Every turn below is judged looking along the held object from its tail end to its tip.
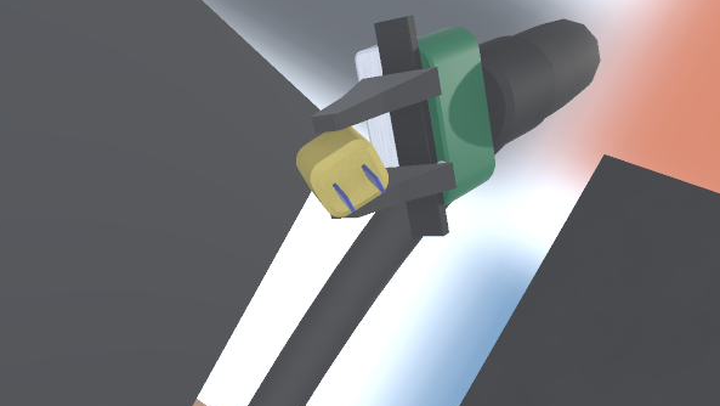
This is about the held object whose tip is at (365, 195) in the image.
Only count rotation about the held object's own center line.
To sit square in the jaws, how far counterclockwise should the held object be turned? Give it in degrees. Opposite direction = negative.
19.4
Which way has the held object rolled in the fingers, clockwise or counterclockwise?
Clockwise
